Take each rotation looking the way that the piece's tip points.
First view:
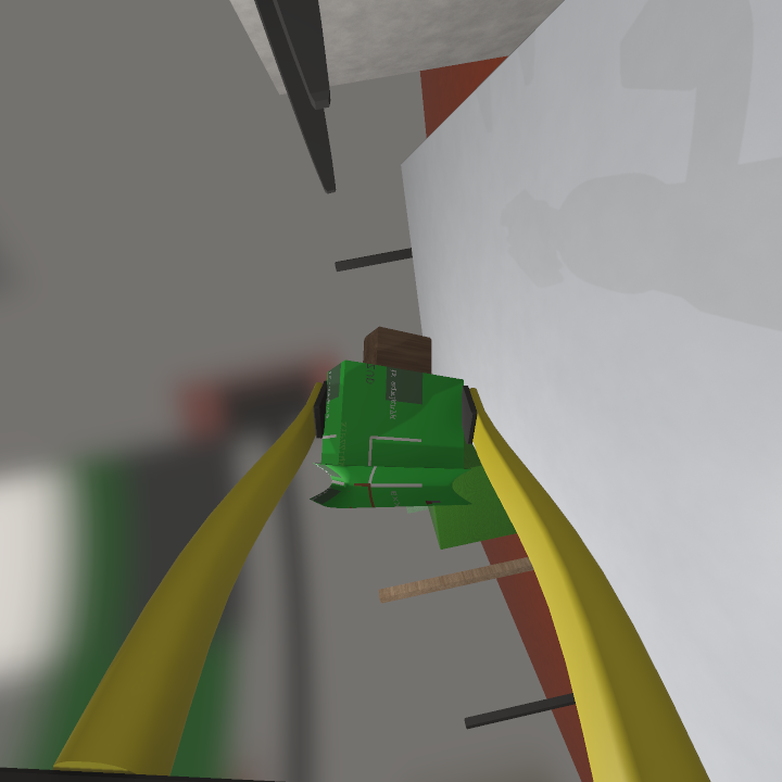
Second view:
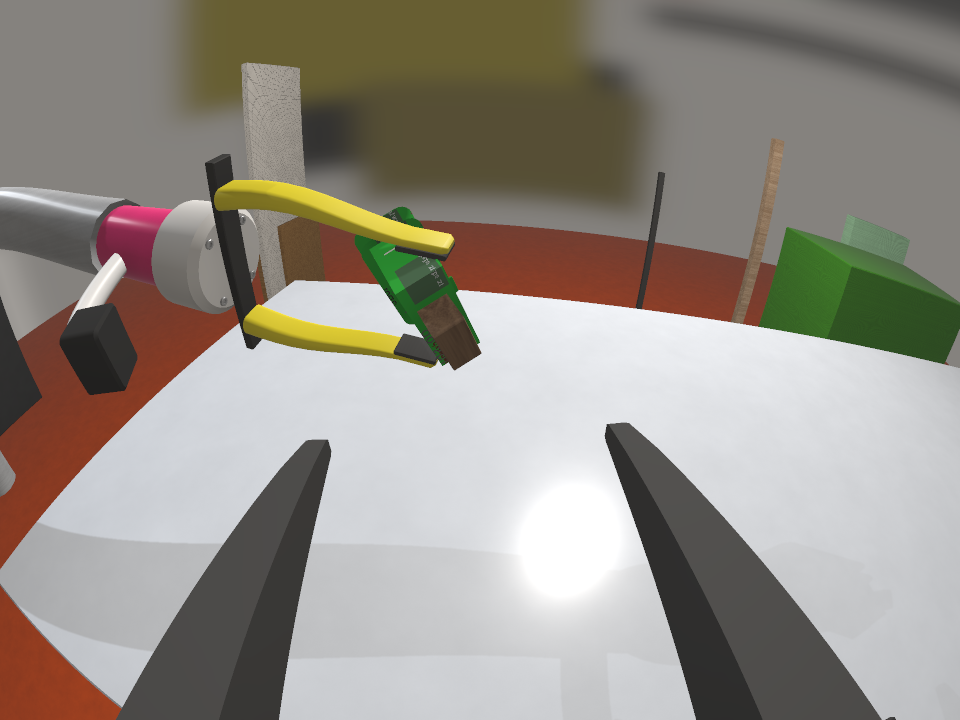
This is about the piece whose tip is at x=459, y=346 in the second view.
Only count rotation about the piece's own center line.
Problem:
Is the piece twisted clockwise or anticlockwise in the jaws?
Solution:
clockwise

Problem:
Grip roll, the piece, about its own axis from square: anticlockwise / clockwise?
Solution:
clockwise
